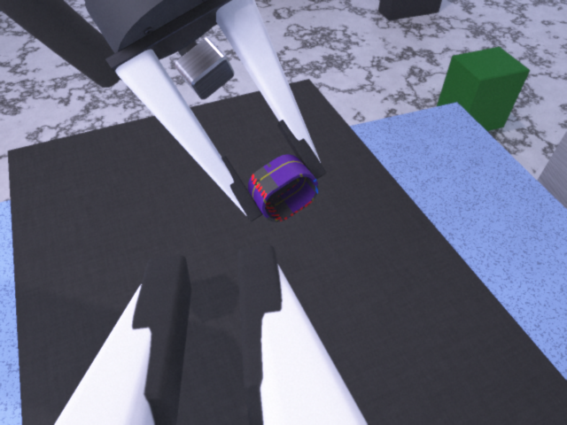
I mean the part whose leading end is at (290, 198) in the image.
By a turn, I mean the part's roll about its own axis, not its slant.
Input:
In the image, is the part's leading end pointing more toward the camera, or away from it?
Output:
Toward

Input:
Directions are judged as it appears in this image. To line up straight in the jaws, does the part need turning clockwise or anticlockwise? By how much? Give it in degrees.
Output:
Clockwise, 2.5 degrees
